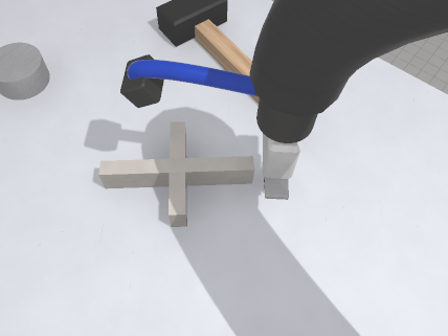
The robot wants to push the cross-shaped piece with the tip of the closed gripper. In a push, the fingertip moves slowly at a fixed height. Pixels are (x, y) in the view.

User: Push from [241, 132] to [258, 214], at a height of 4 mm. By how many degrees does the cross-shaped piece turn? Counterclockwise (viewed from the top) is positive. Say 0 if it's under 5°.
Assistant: -31
